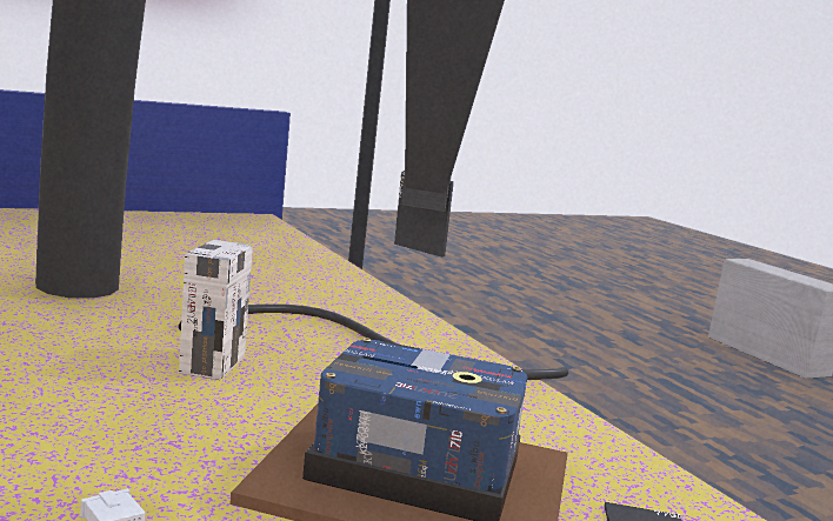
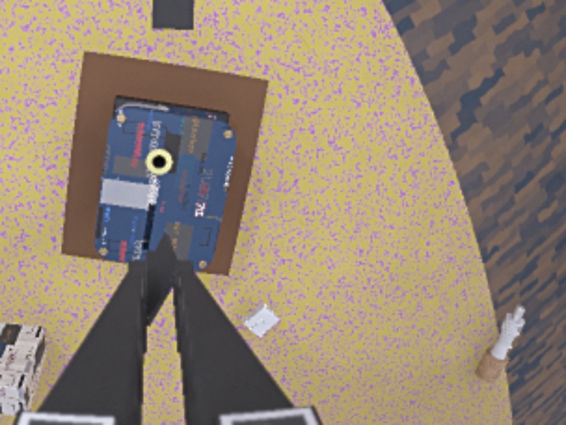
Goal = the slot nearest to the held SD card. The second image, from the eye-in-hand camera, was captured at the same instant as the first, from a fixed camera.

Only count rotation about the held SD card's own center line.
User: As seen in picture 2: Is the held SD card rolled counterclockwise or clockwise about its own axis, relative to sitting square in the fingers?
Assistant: clockwise
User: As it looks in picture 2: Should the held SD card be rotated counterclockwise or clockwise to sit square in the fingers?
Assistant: counterclockwise
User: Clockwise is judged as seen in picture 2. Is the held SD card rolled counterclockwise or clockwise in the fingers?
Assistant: clockwise
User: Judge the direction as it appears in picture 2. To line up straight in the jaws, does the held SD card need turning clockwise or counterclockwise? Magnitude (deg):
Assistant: 27° counterclockwise
